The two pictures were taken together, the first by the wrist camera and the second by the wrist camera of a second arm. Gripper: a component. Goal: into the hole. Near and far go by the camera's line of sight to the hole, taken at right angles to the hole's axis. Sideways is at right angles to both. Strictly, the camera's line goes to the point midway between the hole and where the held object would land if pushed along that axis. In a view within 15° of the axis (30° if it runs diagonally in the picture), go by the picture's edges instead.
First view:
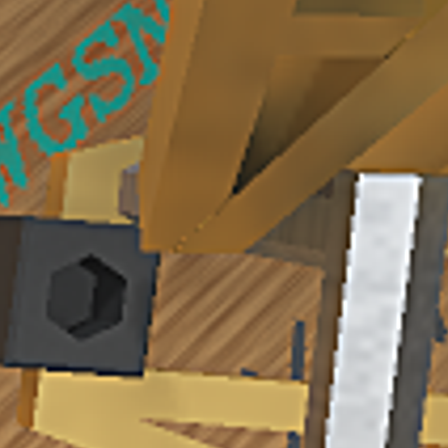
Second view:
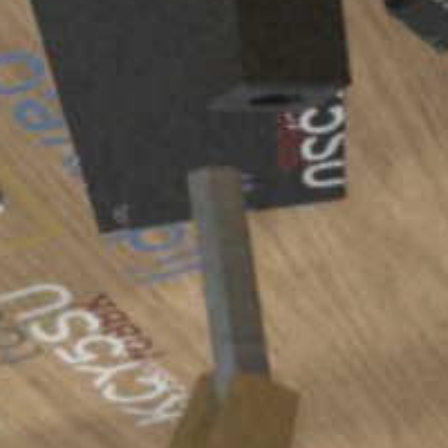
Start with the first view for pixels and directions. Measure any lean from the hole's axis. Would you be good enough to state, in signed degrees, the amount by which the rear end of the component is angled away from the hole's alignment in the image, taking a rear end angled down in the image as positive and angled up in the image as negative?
+3°

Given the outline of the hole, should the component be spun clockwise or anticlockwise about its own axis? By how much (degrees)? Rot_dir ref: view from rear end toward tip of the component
3° clockwise

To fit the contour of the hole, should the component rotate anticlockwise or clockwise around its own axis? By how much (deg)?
3° clockwise

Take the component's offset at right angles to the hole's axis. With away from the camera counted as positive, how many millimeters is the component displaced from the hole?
0.9 mm

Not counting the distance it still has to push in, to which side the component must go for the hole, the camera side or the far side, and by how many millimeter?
To the camera side, 0.9 mm.

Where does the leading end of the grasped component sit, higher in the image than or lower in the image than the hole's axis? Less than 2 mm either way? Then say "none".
Higher

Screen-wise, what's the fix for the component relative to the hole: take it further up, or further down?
Take it further down on the screen.
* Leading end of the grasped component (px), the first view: (152, 192)
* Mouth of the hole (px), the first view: (86, 298)
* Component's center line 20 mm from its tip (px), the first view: (292, 213)
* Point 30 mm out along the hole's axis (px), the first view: (300, 326)
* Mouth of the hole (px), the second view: (276, 100)
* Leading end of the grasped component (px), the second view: (213, 169)
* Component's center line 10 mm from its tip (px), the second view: (229, 280)
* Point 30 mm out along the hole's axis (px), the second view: (312, 437)
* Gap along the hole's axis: 6.8 mm
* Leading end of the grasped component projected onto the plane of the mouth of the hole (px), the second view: (207, 97)
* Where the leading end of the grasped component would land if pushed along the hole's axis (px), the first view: (112, 193)

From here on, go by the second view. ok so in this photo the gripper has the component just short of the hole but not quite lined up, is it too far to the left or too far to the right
too far to the left

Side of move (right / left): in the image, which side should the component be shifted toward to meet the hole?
Right
